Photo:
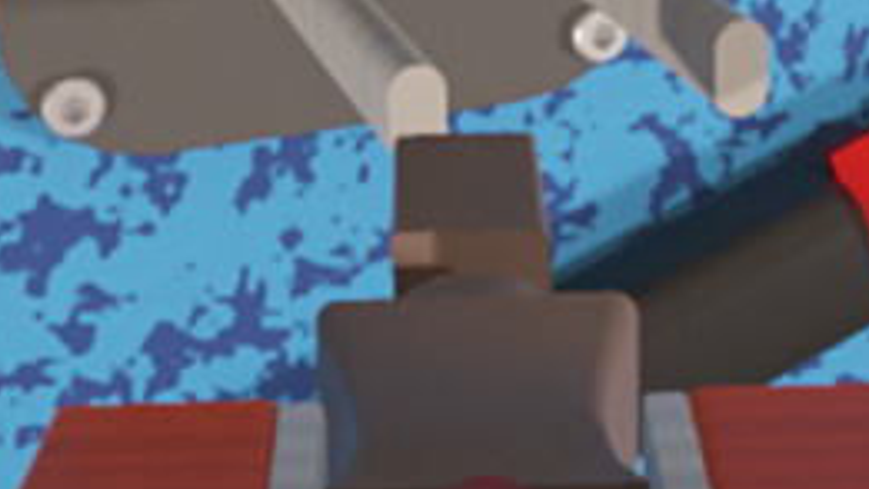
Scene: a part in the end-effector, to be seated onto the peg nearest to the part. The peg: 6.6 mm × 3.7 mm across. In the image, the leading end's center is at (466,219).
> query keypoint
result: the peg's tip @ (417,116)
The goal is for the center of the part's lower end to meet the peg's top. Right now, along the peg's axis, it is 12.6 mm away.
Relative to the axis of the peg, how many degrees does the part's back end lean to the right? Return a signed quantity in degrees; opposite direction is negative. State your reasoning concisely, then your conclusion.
Leading end at (466,219)
20 mm back along its center line: (477,404)
If it were straight, that would be at (601,389)
The difference has a component of 118.9 px to the left
At about 20.23 px/mm, that's 118.9 / 20.23 = 5.9 mm
Its back end leans asin(5.9 / 20) = 17° that way, so its leading end points to the right
=> -17
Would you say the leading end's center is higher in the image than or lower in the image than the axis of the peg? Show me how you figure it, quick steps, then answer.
Leading end at (466,219), peg at (417,116)
Gap along the axis ≈ 12.6 mm
Pushed straight on, it lands at (402,138)
Its miss has a component of 20.5 px toward the bottom of the picture
Scale that way ≈ 15.16 px/mm
Offset = 20.5 / 15.16 = 1.4 mm
=> lower
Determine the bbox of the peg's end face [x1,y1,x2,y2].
[388, 65, 447, 165]
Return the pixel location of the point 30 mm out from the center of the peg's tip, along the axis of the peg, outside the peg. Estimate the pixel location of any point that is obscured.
(600,334)
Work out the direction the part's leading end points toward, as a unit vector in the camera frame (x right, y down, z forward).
[0.00, -0.24, 0.97]
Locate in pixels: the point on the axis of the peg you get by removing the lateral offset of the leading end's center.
(484,195)
